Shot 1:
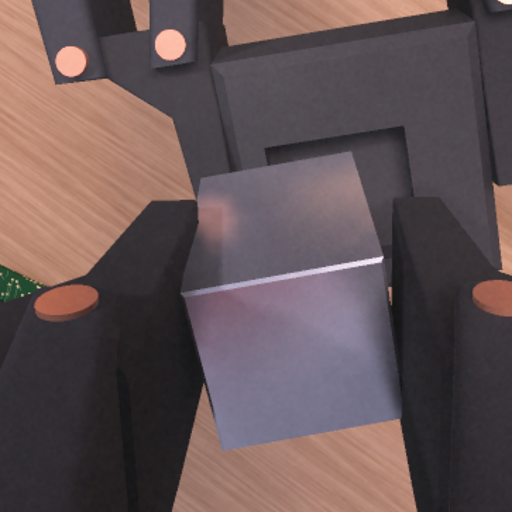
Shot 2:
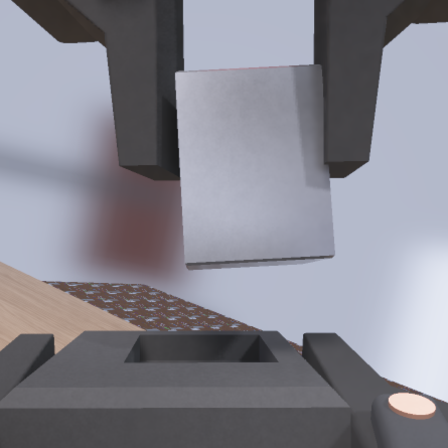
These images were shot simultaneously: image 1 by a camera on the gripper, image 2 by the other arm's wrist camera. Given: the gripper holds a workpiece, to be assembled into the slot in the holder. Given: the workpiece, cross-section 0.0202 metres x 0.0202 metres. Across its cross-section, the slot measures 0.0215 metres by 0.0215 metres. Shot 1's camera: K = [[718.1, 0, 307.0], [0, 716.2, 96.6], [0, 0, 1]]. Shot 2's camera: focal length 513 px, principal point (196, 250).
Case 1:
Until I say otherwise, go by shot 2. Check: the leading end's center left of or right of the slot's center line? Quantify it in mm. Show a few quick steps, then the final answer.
Leading end at (251, 264), slot at (200, 346)
Gap along the axis ≈ 13.2 mm
Pushed straight in, it lands at (251, 350)
Its miss has a component of 51.6 px right
Scale that way ≈ 6.4 px/mm
Offset = 51.6 / 6.4 = 8.1 mm
Answer: right, 8.1 mm

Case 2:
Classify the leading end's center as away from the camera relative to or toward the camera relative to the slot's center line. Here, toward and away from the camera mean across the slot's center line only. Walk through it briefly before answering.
Shot 2: leading end at (251, 264), slot at (200, 346)
Shot 1: leading end at (289, 229), slot at (344, 201)
Let g be the gap along the axis, d the offset away from shot 2's camera, and s the offset to the right in shot 2
s ≈ 8.1 mm
In shot 2 it looks 12.3 mm out along the axis: 0.98 g + 0.2 d - 0.01 s = 12.3
In shot 1 it looks 2.9 mm out along the axis: 0.39 g + 0.92 d - 0.02 s = 2.9
Solving: g = 13.1 mm, d = -2.2 mm
Answer: toward

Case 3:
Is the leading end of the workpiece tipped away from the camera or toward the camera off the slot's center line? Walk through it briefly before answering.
If it were straight, the workpiece would be seen about 87° from end-on
It's seen about 92° from end-on
Its rear end leans 92 - 87 = 5° away from the camera, so its leading end points toward the camera
Answer: toward

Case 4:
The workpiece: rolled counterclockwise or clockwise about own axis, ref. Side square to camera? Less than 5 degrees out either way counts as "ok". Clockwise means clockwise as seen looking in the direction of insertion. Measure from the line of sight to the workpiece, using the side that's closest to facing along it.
counterclockwise

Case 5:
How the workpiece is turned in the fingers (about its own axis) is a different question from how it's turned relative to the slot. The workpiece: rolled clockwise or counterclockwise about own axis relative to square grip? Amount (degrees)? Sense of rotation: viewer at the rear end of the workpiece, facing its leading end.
counterclockwise, 9 degrees

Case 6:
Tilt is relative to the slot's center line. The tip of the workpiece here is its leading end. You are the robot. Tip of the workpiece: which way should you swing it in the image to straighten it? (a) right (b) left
b

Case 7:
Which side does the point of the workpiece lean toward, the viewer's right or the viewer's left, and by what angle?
The viewer's right, 3°

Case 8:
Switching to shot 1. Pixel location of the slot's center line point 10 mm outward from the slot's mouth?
(348, 229)

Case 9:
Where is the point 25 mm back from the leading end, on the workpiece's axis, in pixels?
(298, 348)

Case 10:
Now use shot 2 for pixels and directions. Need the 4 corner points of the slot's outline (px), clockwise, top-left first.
(139, 334), (259, 334), (278, 362), (123, 362)

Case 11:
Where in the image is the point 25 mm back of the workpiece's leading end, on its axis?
(242, 105)

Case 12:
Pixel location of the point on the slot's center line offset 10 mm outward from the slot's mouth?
(200, 284)

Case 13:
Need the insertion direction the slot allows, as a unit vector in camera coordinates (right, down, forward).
[0.00, 1.00, 0.02]

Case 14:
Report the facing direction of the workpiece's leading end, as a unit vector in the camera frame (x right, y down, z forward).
[0.05, 1.00, -0.07]

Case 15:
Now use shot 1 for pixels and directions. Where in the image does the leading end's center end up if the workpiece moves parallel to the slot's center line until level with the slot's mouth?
(291, 193)
